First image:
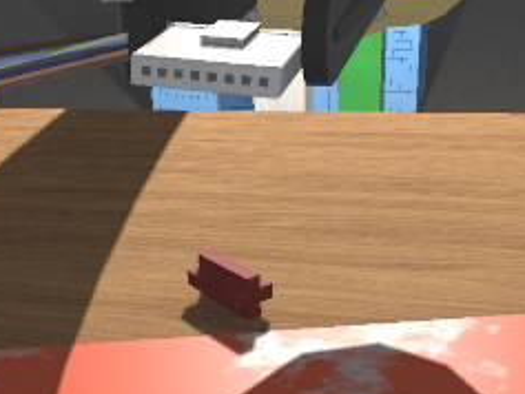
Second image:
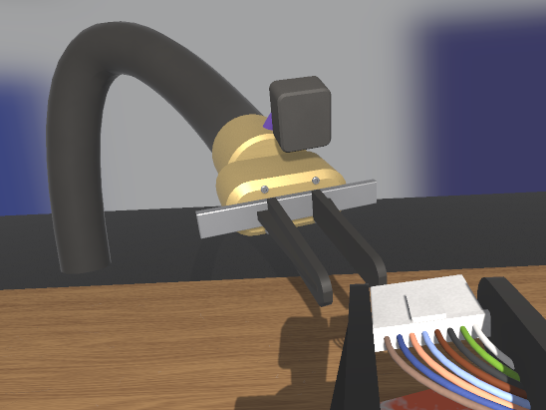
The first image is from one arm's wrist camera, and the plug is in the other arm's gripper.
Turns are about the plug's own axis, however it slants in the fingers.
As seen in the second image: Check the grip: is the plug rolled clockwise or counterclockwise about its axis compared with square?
Counterclockwise
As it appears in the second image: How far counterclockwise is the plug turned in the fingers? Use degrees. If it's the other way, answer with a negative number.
6
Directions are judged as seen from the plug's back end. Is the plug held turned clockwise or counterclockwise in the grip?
Counterclockwise
